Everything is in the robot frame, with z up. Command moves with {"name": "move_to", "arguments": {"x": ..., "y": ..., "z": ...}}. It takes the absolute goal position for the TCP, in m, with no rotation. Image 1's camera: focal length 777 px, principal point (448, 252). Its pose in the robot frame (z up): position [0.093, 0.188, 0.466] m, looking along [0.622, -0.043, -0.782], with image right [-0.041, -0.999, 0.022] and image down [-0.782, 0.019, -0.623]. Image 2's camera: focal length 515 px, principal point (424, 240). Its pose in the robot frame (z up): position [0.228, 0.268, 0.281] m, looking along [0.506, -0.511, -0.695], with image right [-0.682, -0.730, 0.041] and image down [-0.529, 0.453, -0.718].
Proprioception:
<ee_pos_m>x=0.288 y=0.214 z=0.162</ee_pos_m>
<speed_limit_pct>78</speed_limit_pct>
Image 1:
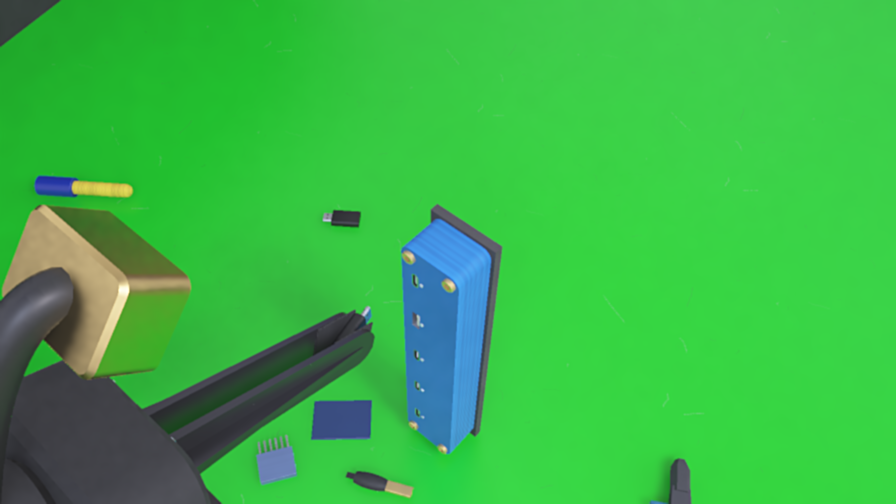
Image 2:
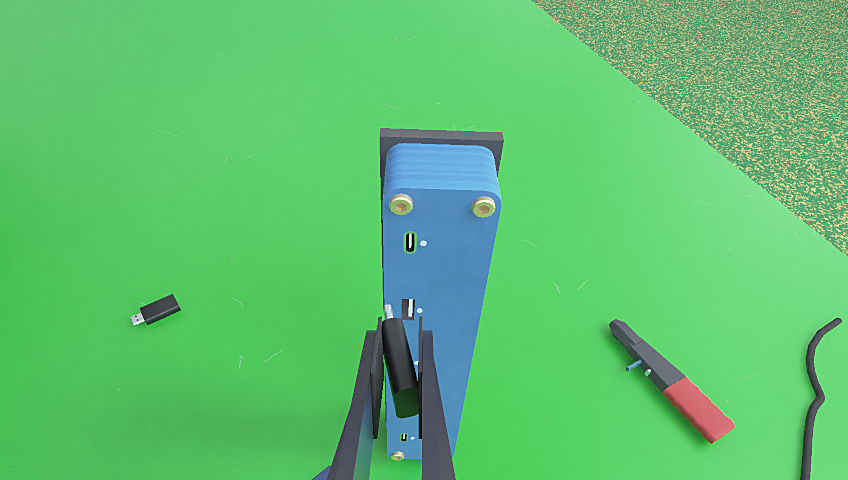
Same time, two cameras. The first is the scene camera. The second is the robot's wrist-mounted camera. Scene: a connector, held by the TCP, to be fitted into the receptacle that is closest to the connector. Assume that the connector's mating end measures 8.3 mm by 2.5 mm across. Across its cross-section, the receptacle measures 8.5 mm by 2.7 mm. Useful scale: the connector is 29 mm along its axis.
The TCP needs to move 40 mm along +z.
{"name": "move_to", "arguments": {"x": 0.288, "y": 0.214, "z": 0.202}}
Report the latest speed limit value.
78%
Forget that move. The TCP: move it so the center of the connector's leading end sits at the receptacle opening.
{"name": "move_to", "arguments": {"x": 0.303, "y": 0.192, "z": 0.165}}
